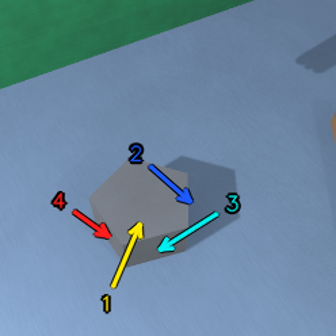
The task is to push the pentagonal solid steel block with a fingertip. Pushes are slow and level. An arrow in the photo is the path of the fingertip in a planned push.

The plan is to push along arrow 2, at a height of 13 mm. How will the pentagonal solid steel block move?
It slides, and turns clockwise by about 20° (seen from above).
